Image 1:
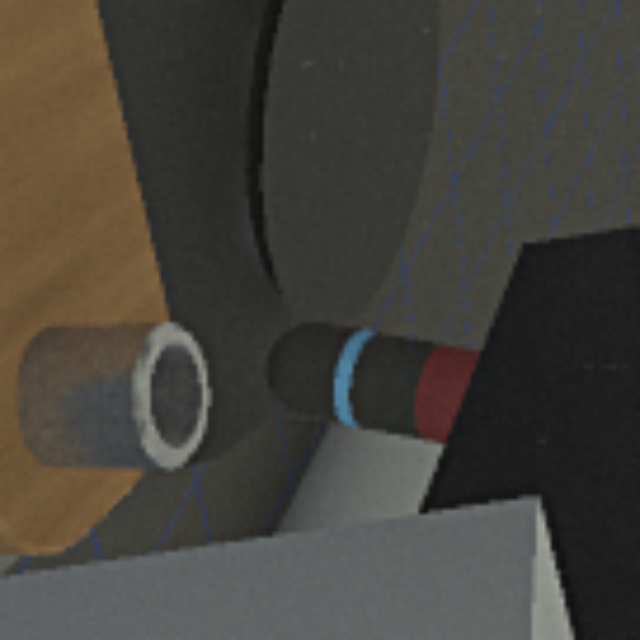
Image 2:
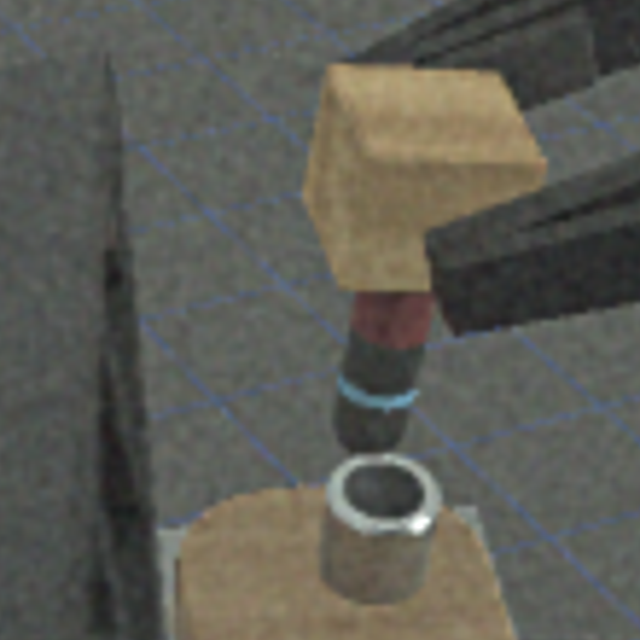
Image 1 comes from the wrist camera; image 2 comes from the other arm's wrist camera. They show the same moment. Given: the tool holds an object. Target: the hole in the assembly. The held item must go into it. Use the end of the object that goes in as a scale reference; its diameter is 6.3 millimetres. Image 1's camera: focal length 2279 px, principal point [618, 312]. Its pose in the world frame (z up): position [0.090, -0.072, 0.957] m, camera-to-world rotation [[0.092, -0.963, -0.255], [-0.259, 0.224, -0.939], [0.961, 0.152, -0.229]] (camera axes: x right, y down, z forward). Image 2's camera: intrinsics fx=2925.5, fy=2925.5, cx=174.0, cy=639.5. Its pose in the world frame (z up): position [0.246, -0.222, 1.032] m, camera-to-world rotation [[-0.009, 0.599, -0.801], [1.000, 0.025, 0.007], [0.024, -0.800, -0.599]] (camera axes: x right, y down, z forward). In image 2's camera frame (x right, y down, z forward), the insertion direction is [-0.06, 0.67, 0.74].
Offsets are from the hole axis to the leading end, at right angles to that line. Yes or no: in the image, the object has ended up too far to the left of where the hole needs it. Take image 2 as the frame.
Yes
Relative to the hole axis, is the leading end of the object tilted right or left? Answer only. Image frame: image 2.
left
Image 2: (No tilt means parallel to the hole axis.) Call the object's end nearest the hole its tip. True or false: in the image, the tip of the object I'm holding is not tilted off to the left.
False
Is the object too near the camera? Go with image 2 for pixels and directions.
Yes
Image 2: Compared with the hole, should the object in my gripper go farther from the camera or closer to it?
It should go farther from the camera.
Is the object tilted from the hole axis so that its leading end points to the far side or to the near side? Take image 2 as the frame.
near side
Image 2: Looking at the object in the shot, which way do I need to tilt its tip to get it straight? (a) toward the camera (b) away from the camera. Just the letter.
b
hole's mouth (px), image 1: [176, 395]
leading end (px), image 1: [273, 361]
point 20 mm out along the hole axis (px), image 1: [463, 390]
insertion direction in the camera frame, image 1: [-0.95, 0.03, 0.30]
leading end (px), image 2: [362, 450]
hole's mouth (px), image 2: [383, 490]
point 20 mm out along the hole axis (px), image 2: [411, 309]
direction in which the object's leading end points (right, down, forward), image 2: [-0.14, 0.78, 0.61]
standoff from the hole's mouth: 6.0 mm
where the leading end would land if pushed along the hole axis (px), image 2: [354, 502]
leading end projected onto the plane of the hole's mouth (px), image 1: [190, 363]
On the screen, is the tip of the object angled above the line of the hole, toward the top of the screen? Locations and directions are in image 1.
Yes
